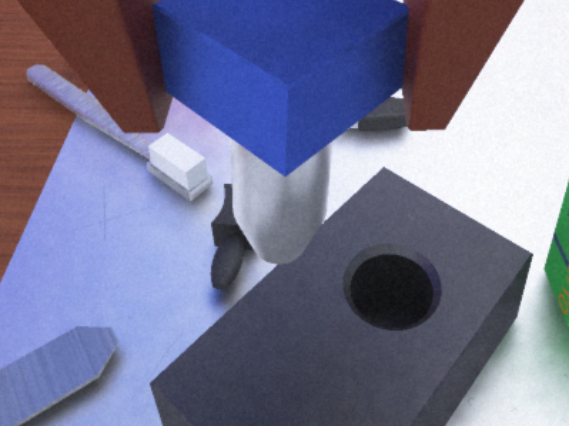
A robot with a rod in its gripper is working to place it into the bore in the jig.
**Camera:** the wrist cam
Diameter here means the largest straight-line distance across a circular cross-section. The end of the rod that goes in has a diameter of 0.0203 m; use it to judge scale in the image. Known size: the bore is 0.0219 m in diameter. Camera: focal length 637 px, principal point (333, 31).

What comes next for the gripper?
Tilt the rod's tail end 4 degrees left, pivoting on its tip. Shift the rod 27.3 mm right and 9.2 mm farther from the camera. Then guide it straight in.

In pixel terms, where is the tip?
(279, 241)

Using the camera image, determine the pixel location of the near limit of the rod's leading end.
(277, 264)

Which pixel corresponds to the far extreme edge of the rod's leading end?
(281, 220)

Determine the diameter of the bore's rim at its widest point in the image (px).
84 px

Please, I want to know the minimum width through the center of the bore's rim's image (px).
72 px

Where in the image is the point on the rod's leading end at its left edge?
(253, 240)

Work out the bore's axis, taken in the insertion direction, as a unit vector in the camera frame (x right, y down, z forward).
[0.00, 0.84, 0.55]

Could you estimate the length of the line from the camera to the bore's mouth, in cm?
18.0 cm

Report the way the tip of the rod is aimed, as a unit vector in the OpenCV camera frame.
[-0.06, 0.84, 0.55]

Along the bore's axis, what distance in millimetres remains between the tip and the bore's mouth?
28.5 mm

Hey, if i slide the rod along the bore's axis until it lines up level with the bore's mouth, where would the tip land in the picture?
(285, 316)

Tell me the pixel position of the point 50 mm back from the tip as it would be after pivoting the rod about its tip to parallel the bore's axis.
(265, 62)

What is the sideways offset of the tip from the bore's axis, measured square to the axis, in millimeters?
28.8 mm
